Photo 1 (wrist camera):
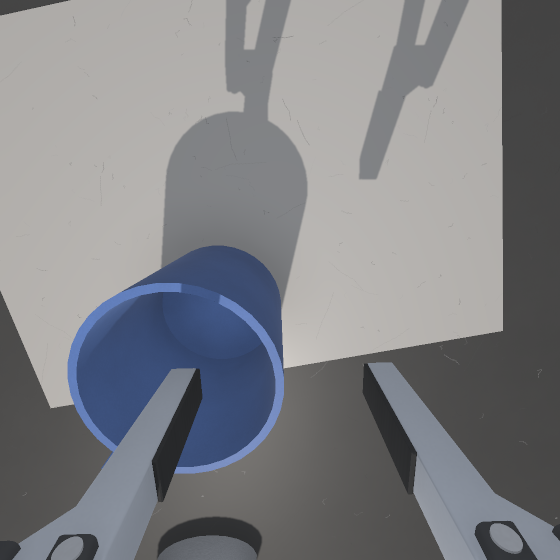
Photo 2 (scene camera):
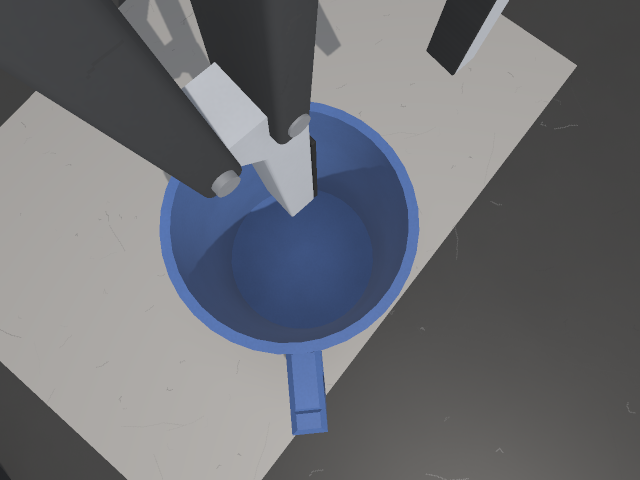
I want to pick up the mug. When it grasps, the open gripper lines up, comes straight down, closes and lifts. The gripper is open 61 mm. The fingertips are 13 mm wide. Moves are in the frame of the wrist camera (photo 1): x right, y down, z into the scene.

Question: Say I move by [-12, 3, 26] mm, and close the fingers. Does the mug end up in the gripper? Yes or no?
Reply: Yes
